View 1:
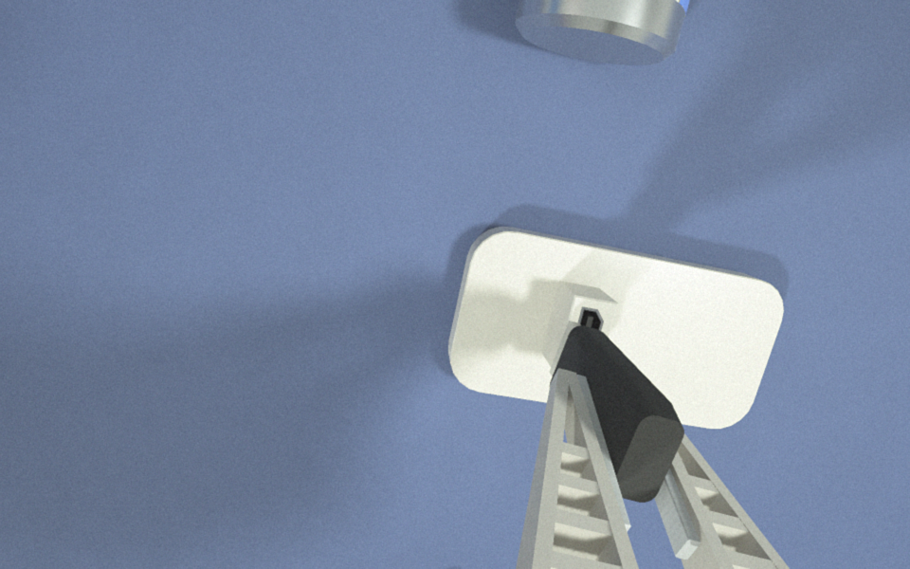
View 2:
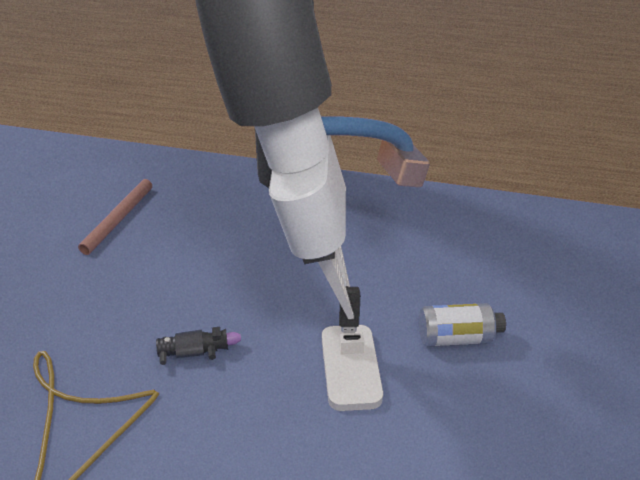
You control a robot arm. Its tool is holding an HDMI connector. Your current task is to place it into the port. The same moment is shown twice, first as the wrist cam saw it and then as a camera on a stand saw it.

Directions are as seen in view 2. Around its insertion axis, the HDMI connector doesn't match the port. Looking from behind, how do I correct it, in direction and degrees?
Counter-clockwise by 6°
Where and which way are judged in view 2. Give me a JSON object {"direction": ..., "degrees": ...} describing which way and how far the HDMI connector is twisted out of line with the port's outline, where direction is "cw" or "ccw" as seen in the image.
{"direction": "cw", "degrees": 6}
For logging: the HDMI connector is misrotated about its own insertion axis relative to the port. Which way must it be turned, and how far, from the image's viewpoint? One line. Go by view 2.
counterclockwise 6 degrees
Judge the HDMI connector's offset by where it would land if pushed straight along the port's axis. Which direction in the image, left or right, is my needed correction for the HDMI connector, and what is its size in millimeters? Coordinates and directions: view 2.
Right, 3.2 mm
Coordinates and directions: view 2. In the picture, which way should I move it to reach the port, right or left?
right
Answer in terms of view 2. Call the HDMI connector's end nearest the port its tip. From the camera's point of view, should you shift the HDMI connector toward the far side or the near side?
The near side
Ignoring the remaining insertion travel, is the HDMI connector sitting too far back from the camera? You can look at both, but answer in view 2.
Yes.
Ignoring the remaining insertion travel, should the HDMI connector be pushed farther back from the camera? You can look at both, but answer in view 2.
No.
